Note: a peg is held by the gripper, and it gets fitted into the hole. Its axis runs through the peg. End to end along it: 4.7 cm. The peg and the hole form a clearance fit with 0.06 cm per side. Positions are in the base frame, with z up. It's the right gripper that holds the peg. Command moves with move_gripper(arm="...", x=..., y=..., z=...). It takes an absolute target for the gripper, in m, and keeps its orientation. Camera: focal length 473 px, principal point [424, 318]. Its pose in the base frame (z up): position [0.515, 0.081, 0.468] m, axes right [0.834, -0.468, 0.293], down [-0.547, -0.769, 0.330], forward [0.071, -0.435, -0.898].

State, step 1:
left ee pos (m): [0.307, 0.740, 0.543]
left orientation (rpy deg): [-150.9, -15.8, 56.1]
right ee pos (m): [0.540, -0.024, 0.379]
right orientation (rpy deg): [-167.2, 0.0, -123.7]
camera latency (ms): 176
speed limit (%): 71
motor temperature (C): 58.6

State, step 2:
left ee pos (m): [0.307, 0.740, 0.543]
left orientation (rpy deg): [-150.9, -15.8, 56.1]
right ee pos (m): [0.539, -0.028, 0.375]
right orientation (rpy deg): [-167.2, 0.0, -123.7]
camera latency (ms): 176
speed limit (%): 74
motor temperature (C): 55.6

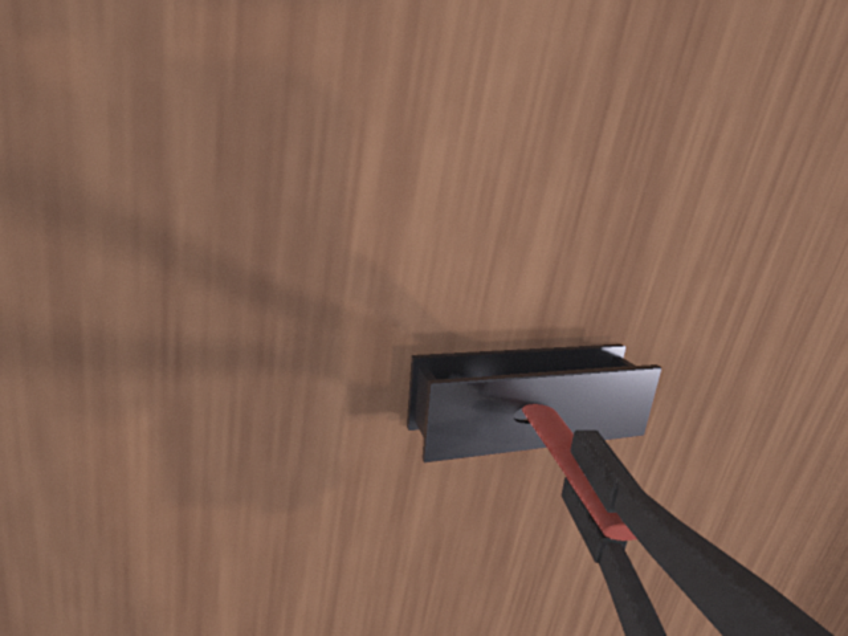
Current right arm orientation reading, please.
[-167.2, 0.0, -123.7]
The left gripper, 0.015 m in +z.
move_gripper(arm="left", x=0.307, y=0.740, z=0.558)
